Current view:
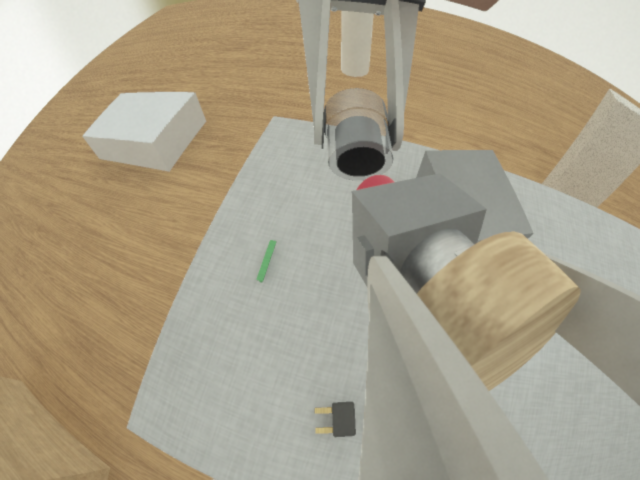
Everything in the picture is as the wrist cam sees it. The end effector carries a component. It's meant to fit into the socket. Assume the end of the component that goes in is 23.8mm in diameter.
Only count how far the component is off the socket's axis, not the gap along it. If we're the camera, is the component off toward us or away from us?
away from us
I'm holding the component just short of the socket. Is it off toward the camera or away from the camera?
It's off away from the camera.
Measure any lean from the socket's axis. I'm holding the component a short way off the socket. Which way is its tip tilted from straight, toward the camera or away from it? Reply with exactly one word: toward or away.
away
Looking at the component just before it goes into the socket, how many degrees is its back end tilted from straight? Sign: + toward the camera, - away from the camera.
+26°
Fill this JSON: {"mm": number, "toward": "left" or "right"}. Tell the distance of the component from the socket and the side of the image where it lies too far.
{"mm": 5.1, "toward": "right"}
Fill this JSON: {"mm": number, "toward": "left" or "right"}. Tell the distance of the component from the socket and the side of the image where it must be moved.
{"mm": 5.1, "toward": "left"}
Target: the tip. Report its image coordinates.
(374, 195)
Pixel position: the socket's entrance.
(360, 162)
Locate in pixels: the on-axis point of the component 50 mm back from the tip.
(430, 257)
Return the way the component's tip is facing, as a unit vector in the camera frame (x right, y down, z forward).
[-0.29, -0.58, 0.76]
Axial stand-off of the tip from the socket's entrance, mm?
19.9 mm
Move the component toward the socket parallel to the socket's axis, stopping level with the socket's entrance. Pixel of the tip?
(370, 163)
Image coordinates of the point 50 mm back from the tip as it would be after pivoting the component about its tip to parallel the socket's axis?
(383, 294)
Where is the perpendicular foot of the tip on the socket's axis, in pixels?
(364, 194)
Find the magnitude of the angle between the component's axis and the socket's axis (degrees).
34 degrees
